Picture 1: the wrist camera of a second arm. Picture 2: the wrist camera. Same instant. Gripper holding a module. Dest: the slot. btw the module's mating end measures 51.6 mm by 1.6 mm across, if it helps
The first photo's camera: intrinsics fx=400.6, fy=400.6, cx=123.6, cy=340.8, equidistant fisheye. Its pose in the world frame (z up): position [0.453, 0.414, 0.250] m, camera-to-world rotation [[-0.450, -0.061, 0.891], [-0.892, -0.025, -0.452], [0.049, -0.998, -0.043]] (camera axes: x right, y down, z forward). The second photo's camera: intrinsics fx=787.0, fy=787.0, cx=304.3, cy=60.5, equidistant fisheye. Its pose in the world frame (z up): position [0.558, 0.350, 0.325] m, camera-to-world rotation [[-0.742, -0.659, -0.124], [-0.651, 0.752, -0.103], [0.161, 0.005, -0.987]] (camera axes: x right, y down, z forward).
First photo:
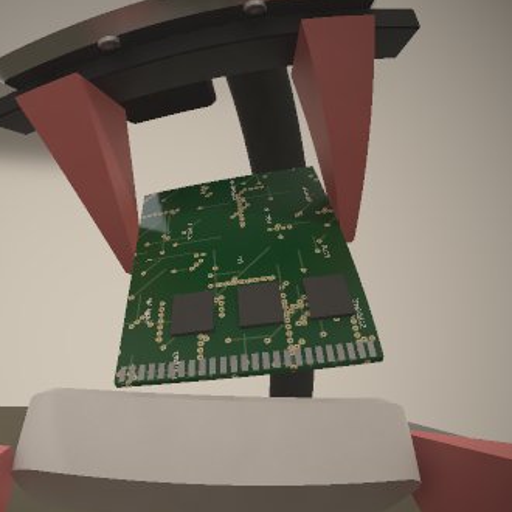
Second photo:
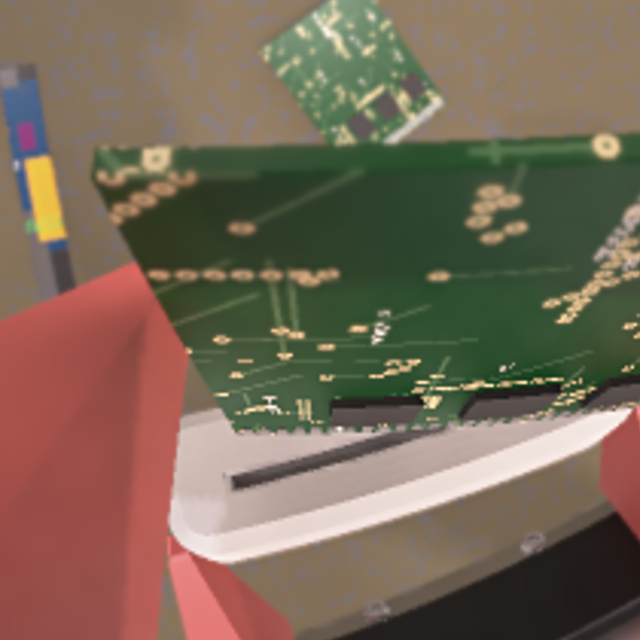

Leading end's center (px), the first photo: [246, 375]
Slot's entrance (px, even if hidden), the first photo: [235, 415]
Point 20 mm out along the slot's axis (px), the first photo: [231, 329]
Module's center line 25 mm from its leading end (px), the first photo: [239, 277]
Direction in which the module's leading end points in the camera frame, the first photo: [-0.13, 0.80, -0.58]
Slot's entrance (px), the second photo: [423, 428]
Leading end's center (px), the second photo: [449, 421]
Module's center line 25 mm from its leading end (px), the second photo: [489, 372]
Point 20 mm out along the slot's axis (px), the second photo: [440, 386]
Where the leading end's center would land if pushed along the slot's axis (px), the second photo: [442, 435]
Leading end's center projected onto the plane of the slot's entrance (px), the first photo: [248, 411]

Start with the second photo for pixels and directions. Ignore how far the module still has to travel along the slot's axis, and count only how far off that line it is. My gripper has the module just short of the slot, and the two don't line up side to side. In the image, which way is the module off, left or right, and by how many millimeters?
Right, 2.5 mm

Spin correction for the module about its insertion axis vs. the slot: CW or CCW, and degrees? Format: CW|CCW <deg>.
CCW 15

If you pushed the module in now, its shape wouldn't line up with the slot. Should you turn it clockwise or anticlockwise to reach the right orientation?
Turn it anticlockwise.

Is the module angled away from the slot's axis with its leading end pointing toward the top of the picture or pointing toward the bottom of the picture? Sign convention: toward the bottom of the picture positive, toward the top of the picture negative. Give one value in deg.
-3

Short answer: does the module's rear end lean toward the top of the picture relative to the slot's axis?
No

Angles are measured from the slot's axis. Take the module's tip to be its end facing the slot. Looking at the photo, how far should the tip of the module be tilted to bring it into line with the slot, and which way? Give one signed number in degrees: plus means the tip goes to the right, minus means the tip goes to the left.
2°

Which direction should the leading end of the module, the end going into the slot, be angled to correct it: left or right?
right

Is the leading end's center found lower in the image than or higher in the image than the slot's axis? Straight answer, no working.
Lower
